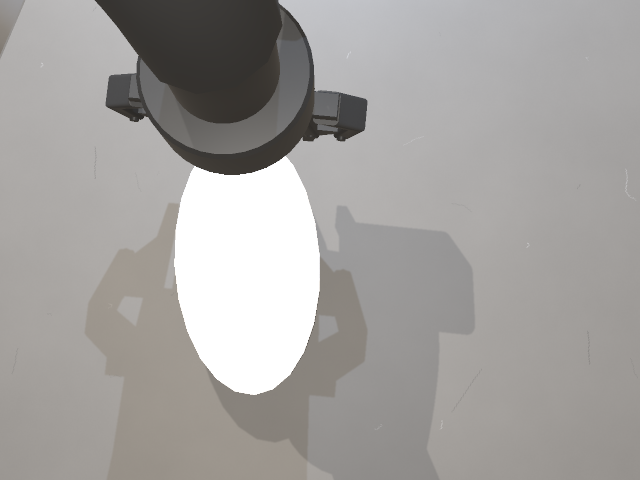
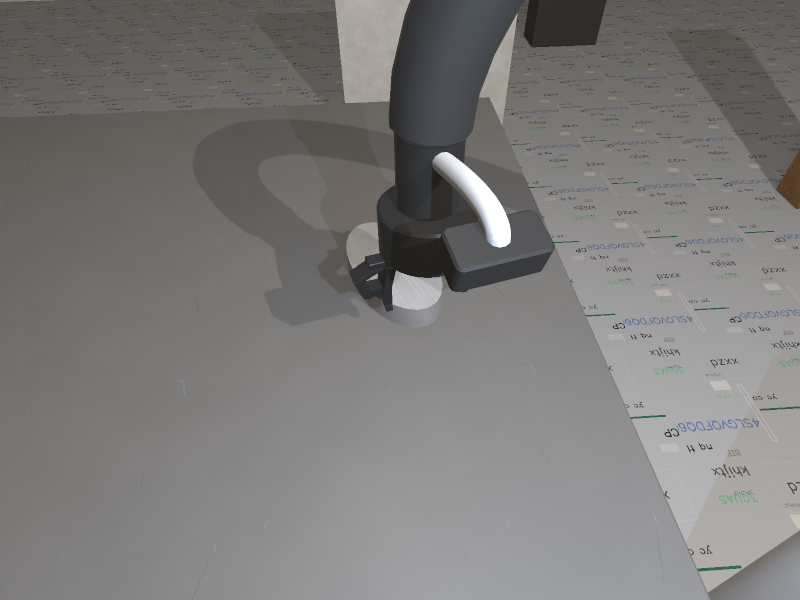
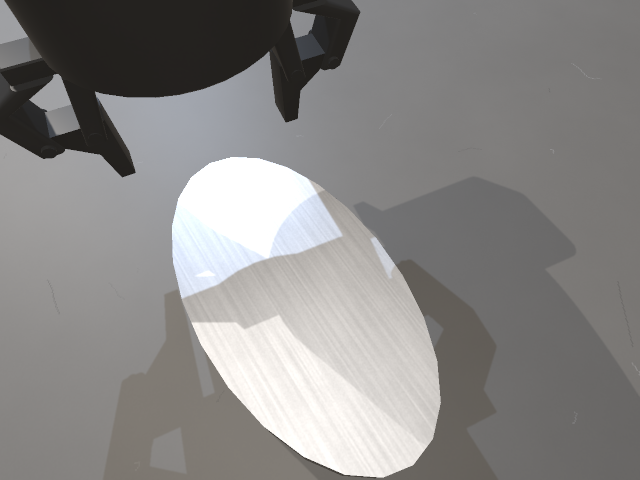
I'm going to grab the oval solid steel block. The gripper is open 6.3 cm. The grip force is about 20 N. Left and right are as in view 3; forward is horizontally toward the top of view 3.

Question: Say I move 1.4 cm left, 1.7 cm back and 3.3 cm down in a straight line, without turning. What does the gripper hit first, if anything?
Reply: The oval solid steel block
